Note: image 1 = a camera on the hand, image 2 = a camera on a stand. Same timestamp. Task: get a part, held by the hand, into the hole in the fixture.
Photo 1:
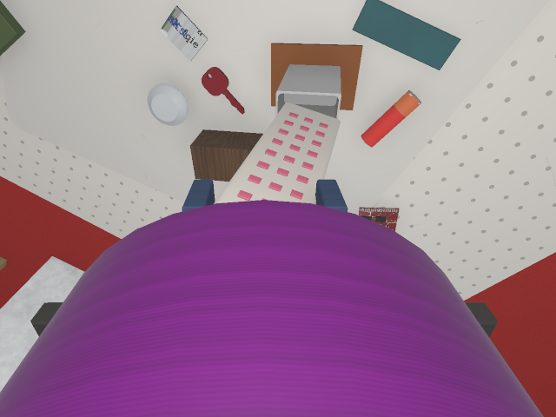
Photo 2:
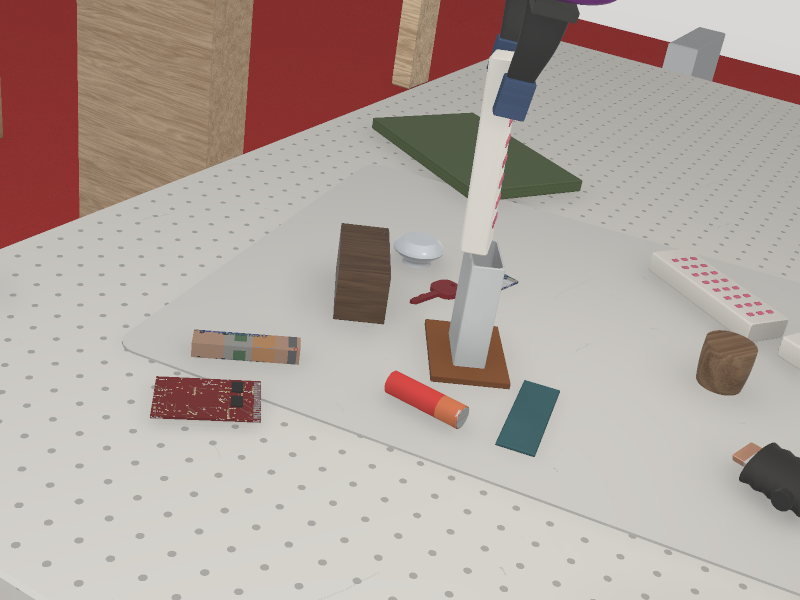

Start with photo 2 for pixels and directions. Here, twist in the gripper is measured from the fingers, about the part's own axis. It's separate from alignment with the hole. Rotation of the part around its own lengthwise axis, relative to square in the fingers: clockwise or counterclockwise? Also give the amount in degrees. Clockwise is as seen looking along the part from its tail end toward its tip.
Clockwise, 13°
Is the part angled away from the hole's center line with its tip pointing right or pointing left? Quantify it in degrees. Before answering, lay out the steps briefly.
Tip at (476, 244)
50 mm back along its center line: (489, 163)
If it were straight, that would be at (491, 166)
The difference has a component of 2.6 px left
At about 1.74 px/mm, that's 2.6 / 1.74 = 1.5 mm
Its tail end leans asin(1.5 / 50) = 2° that way, so its tip points right
Answer: Right, 2°
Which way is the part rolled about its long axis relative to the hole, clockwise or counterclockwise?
Clockwise
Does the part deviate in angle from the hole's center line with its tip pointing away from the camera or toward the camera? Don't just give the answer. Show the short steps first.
If it were straight, the part would be seen about 66° from end-on
It's seen about 72° from end-on
Its tail end leans 72 - 66 = 6° away from the camera, so its tip points toward the camera
Answer: Toward
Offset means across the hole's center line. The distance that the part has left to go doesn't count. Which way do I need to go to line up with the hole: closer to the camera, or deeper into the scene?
Deeper into the scene.
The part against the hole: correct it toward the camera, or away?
away
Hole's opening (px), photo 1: (307, 108)
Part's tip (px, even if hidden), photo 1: (309, 122)
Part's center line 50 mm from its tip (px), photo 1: (291, 159)
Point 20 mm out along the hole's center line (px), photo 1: (304, 120)
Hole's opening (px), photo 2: (485, 252)
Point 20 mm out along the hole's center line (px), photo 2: (491, 222)
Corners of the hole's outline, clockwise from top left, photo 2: (468, 237), (496, 240), (503, 268), (474, 265)
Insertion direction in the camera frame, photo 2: [-0.14, 0.87, 0.47]
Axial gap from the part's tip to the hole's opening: 5.7 mm
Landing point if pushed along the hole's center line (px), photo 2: (474, 253)
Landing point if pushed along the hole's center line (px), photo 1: (310, 118)
